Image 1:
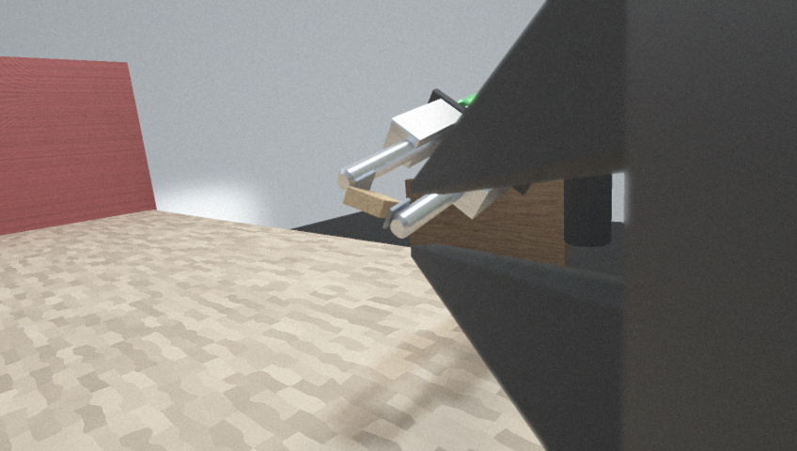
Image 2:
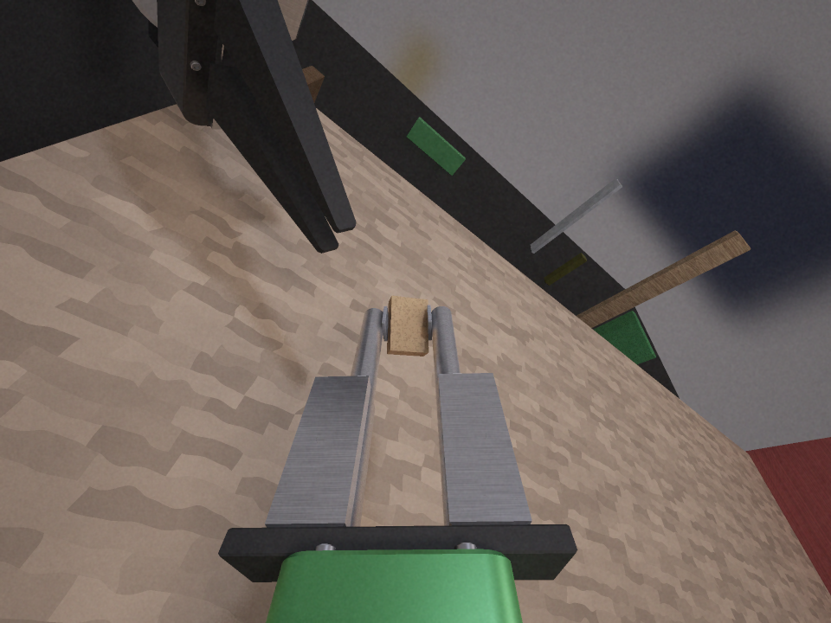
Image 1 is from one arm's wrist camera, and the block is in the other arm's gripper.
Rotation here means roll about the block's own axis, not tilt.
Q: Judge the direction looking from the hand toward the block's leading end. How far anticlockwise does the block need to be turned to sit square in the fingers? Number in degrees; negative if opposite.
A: 18
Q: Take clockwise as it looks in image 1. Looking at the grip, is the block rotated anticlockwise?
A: yes
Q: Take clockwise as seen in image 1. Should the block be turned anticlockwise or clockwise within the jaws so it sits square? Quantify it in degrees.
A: 18 degrees clockwise
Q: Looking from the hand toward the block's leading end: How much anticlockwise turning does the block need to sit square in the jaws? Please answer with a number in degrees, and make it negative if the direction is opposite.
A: 18
